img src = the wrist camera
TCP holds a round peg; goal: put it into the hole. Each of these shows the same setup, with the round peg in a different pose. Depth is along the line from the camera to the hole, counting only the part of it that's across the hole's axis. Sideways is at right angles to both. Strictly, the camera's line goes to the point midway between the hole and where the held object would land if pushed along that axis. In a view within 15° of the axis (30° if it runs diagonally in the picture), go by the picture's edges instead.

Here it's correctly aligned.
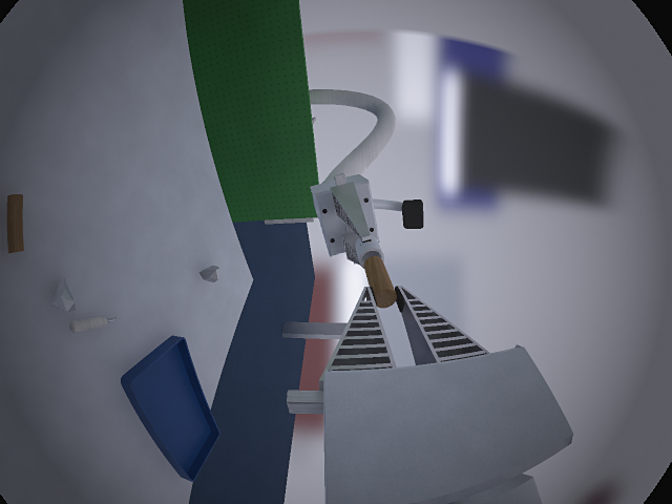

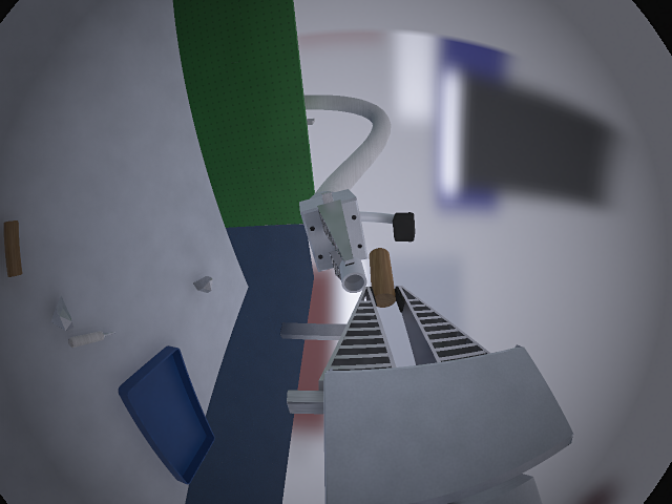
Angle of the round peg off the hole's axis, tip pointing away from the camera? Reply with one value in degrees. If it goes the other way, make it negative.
-12
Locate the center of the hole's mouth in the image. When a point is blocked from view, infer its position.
(354, 283)
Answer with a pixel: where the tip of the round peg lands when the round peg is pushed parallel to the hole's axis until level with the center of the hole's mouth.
(378, 253)

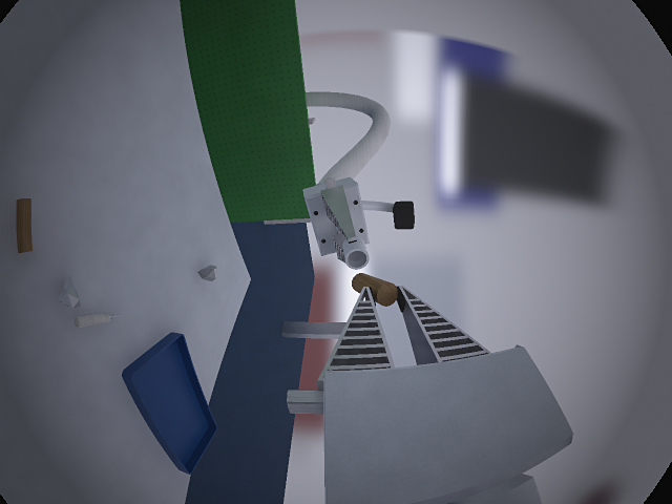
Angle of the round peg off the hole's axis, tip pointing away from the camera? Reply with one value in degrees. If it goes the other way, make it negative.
+19
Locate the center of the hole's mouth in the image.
(357, 259)
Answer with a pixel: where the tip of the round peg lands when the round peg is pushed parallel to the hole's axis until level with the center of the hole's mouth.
(356, 266)

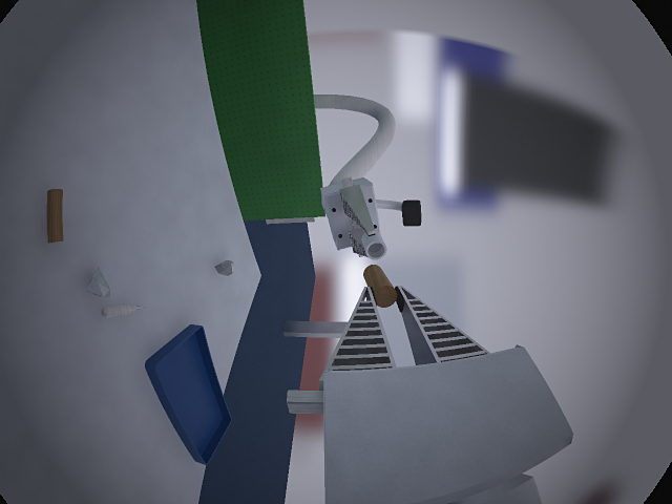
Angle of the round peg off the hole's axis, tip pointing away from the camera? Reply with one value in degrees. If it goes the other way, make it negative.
+12
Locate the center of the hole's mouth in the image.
(376, 250)
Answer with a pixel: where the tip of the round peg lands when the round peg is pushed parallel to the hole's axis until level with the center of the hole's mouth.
(364, 247)

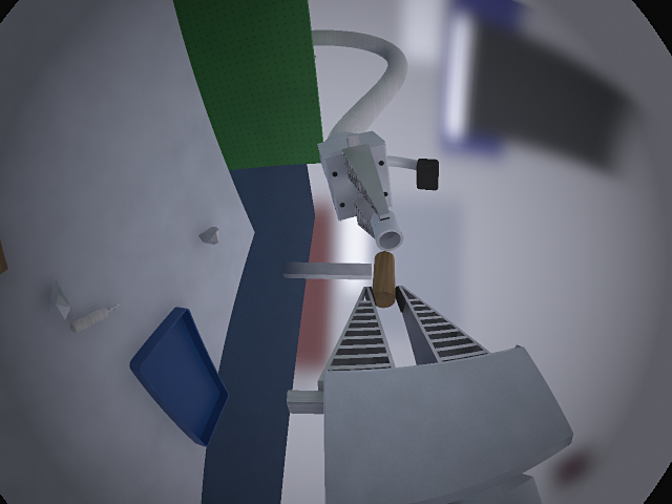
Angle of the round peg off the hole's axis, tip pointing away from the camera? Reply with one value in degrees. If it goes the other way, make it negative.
+9
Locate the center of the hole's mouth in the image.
(390, 240)
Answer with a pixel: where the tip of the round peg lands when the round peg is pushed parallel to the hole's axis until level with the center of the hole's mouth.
(384, 257)

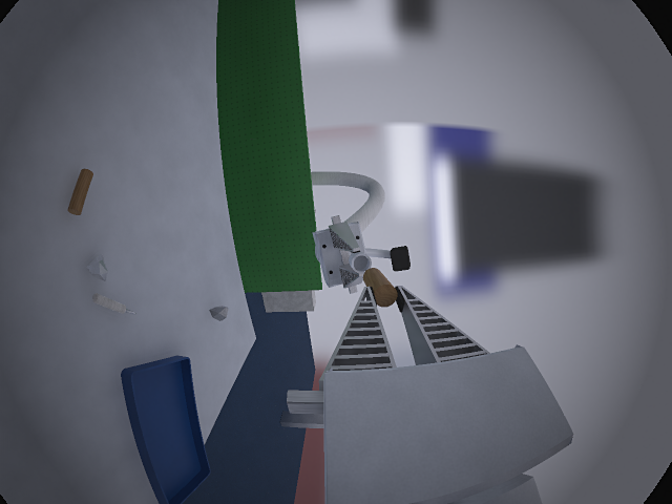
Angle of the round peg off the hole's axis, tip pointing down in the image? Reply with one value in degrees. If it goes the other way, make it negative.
-4
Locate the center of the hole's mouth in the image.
(361, 263)
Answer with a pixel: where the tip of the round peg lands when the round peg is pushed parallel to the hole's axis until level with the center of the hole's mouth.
(361, 265)

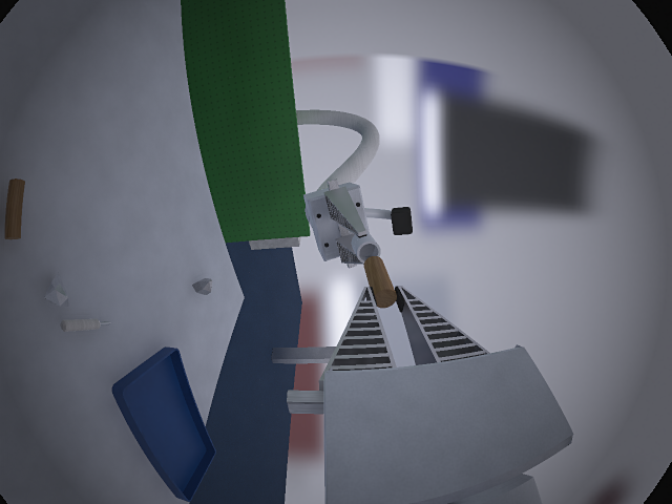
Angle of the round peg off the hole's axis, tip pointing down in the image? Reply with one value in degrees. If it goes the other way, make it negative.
-6
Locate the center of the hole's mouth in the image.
(368, 252)
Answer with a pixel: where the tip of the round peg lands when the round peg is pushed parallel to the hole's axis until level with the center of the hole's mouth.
(368, 255)

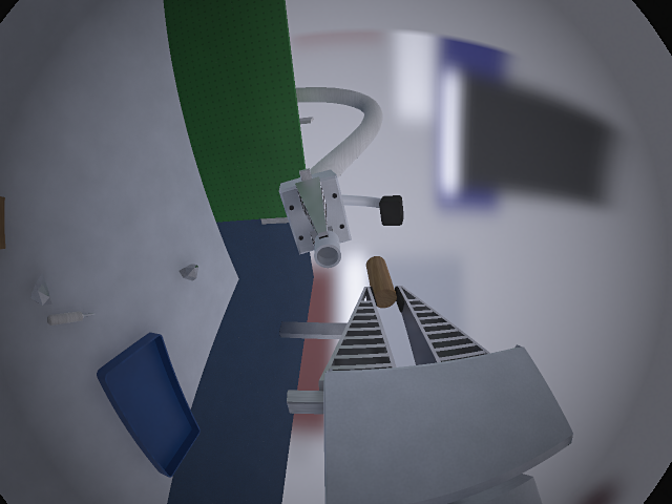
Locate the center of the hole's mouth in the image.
(327, 256)
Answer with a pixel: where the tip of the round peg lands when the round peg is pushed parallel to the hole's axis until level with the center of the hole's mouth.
(375, 263)
